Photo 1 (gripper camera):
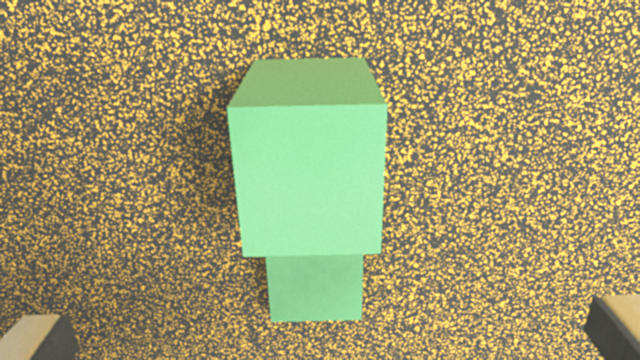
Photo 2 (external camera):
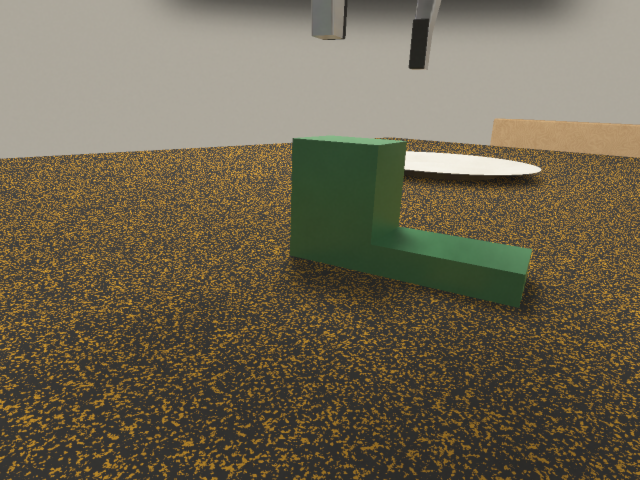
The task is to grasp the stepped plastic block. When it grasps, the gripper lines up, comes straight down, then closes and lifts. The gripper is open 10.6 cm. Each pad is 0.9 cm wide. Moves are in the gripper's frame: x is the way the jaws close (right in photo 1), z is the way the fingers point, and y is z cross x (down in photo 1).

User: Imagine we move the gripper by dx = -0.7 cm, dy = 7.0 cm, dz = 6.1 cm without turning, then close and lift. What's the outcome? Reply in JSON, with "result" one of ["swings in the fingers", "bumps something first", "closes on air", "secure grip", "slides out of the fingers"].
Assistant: {"result": "closes on air"}

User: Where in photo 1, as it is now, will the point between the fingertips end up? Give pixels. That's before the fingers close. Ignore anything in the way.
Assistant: [311, 350]

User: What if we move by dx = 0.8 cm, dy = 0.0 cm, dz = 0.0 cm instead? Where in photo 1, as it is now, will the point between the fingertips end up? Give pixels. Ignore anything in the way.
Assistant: [369, 319]

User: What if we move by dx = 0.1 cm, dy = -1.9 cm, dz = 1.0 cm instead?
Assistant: [329, 218]
